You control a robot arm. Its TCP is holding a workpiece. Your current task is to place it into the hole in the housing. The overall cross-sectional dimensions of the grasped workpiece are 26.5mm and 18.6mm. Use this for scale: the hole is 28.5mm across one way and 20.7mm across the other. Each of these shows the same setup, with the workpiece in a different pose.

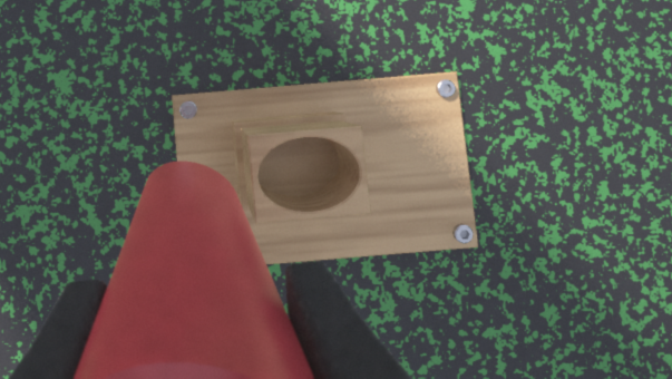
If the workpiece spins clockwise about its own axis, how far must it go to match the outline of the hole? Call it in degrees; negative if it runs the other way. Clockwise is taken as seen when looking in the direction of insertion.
-24

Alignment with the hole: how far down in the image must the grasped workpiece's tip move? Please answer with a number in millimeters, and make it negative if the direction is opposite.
-5.8

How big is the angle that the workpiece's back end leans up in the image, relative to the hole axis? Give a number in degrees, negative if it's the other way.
-2

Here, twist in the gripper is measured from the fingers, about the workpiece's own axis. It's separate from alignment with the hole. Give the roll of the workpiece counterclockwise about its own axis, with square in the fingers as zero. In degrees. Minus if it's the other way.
-24

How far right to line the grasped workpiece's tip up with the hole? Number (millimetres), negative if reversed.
32.7

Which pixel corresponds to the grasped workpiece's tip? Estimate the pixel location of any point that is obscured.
(192,195)

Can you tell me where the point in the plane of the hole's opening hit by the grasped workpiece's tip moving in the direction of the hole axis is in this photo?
(192,195)

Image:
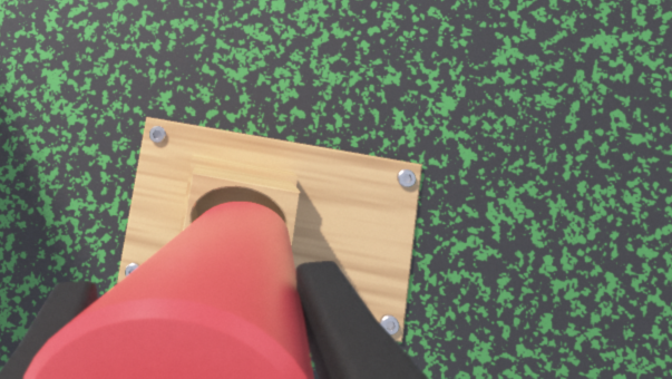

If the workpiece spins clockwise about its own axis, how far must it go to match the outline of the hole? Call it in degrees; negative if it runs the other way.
14

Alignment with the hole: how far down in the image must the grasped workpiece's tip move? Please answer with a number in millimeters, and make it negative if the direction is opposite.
-1.0

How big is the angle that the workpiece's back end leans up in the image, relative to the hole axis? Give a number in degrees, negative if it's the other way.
6

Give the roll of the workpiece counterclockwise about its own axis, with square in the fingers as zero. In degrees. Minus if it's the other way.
-1

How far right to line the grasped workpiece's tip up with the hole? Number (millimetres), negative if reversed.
0.1

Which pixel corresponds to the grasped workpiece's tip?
(239,236)

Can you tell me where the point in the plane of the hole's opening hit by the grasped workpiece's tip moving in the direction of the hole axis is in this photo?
(238,227)

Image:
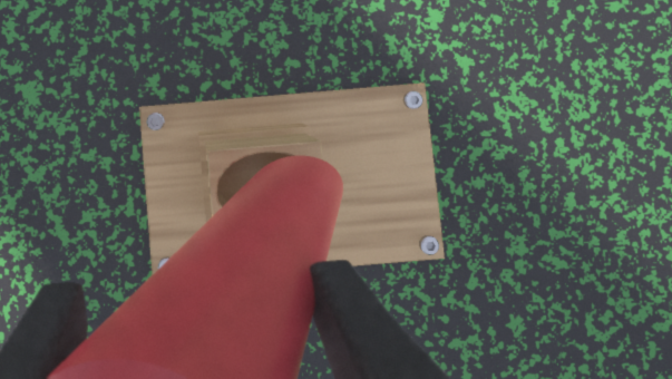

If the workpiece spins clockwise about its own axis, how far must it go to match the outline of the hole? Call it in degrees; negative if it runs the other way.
18

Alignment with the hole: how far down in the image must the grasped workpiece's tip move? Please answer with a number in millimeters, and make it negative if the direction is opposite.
0.9

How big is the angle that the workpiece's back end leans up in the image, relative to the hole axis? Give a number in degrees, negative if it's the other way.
-3

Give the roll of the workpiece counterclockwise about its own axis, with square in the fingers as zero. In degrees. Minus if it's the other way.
19

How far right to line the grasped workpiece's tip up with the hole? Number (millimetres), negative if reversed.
-6.1

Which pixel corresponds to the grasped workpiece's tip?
(293,191)

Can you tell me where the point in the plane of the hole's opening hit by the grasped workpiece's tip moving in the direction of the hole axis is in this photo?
(290,186)

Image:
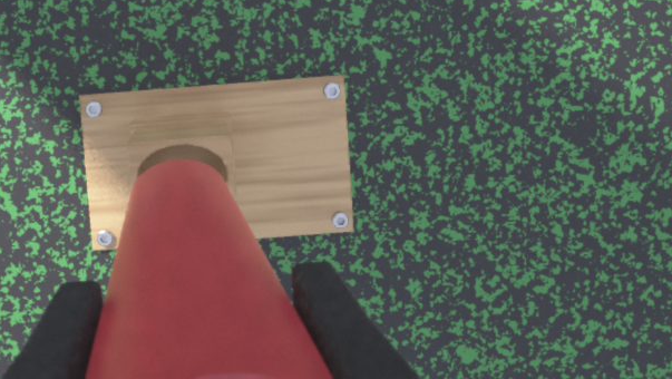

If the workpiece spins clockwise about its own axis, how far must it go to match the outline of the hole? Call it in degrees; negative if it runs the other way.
0

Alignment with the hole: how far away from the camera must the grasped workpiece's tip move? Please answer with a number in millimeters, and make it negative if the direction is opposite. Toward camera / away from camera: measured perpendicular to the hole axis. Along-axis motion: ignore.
0.7

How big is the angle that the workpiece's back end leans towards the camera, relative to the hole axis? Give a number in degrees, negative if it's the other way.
4

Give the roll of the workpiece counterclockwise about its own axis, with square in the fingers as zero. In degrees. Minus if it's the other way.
0

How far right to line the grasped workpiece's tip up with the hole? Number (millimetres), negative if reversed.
0.6

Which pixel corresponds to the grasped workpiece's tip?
(178,192)

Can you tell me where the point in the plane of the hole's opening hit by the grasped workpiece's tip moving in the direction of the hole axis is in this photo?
(180,175)

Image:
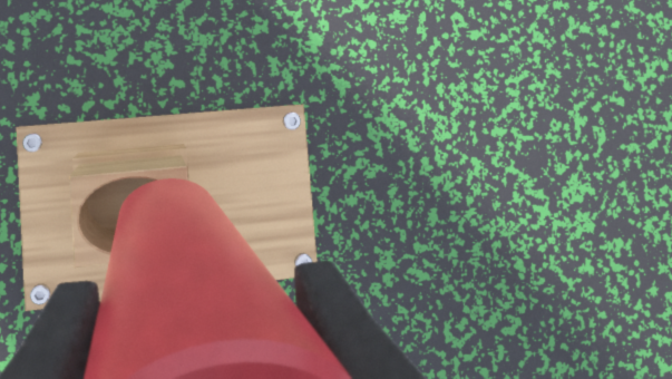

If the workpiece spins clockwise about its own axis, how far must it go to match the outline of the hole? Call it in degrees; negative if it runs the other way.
1

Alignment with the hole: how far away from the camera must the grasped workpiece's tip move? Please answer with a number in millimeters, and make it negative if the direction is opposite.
0.4

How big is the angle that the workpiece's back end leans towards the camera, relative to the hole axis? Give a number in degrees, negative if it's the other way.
2

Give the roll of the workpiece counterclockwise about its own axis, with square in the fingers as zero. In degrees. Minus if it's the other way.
0

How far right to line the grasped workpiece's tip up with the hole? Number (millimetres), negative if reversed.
-9.9

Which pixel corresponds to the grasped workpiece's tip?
(167,212)

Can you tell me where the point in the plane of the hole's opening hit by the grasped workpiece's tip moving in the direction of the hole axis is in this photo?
(167,211)

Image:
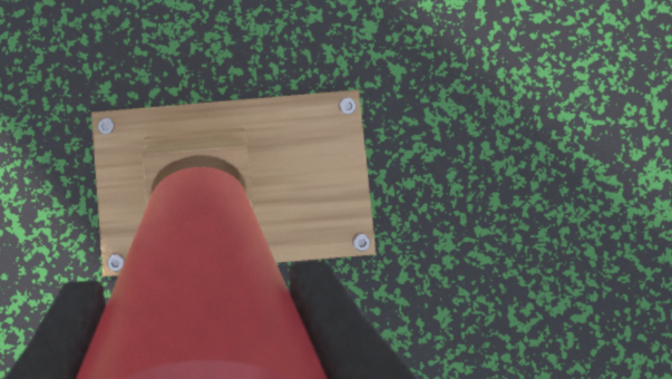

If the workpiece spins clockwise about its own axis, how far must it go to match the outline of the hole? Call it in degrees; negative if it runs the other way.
0

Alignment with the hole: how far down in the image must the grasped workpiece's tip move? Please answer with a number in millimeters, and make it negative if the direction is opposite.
0.0

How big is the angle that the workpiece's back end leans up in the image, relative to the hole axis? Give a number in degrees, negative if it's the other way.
0

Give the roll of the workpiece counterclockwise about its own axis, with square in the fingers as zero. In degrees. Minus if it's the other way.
0

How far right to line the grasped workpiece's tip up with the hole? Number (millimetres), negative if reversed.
0.0

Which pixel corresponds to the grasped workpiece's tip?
(198,200)

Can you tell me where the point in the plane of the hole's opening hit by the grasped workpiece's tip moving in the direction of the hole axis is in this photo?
(198,190)

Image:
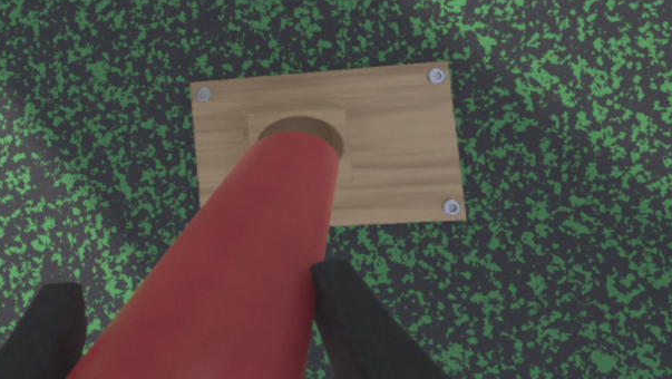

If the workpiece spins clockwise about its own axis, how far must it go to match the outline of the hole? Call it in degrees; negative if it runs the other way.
11

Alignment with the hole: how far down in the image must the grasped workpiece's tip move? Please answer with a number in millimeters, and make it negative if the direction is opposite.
-0.4

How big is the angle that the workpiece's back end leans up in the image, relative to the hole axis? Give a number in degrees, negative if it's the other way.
-9

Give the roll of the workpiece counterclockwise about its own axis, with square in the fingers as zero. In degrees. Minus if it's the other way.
13

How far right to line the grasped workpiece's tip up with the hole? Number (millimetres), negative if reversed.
6.0

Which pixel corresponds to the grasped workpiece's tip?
(288,164)

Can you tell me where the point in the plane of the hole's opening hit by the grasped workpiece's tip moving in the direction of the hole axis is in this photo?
(280,148)

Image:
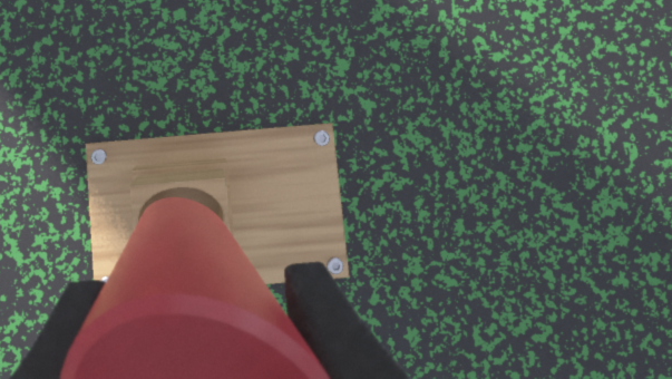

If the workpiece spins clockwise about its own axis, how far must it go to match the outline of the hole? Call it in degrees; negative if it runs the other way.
-30

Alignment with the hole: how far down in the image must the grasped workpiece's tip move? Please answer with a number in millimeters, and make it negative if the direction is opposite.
2.8

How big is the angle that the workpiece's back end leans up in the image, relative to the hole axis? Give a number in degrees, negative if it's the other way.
7

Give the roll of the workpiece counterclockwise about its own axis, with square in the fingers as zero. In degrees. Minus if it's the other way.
-30

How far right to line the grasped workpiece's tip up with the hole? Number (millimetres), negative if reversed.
-2.4

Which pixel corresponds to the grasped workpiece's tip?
(186,235)

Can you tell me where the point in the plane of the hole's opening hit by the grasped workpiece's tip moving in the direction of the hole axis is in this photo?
(188,210)
